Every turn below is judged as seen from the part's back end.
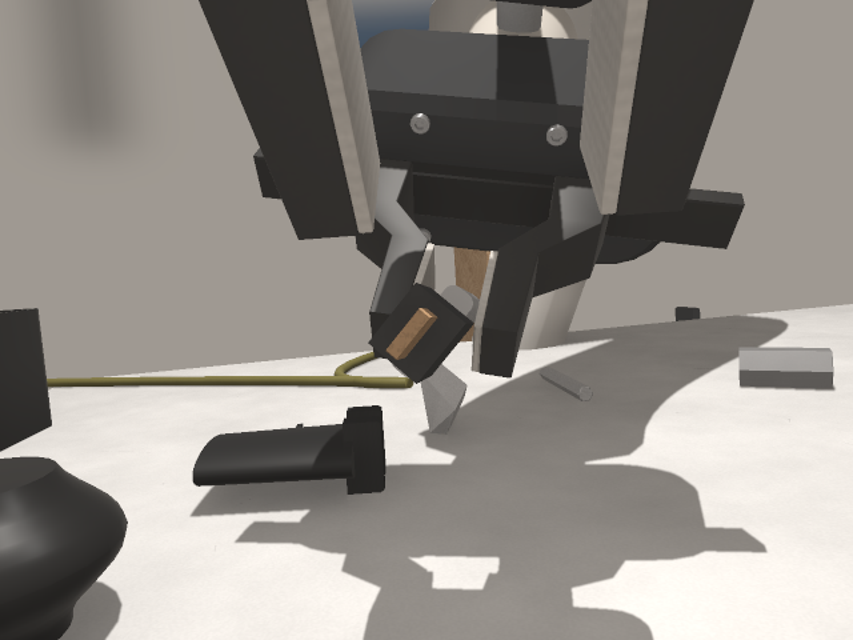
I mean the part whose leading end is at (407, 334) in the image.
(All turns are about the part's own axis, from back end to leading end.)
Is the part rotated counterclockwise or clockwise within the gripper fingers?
Counterclockwise
